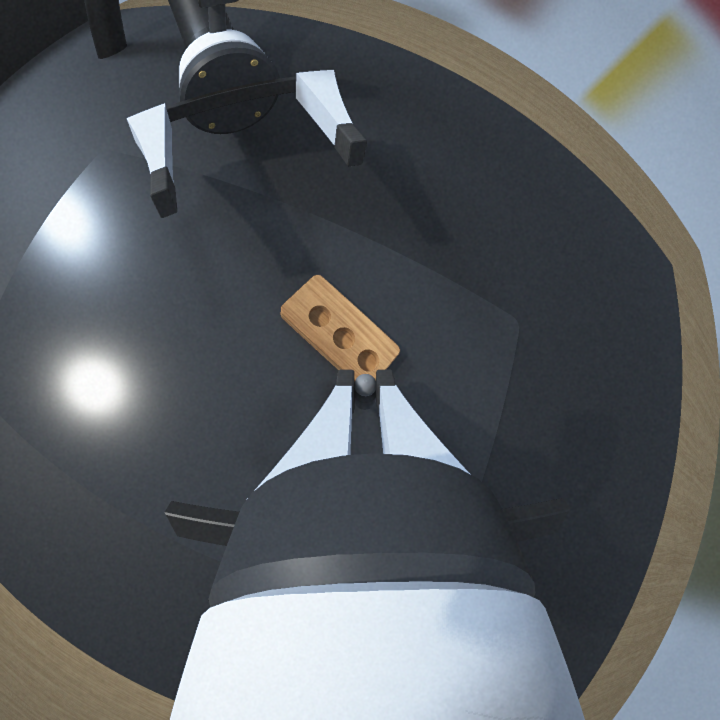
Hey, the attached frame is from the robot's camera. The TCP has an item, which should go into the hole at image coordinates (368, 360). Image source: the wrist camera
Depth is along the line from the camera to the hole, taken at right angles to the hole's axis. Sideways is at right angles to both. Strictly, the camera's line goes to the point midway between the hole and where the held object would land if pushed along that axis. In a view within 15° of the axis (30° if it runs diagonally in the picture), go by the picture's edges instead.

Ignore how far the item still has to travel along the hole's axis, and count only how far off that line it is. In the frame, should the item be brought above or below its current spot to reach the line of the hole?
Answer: Above
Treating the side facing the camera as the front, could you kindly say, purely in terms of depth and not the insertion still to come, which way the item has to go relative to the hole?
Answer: Toward the back
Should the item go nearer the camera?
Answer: No
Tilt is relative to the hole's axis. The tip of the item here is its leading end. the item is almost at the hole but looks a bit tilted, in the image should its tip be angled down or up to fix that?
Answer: its tip should be angled up.
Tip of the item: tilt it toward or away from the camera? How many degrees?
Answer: Toward, 6°
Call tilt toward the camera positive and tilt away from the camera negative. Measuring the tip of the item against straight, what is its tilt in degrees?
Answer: -6°
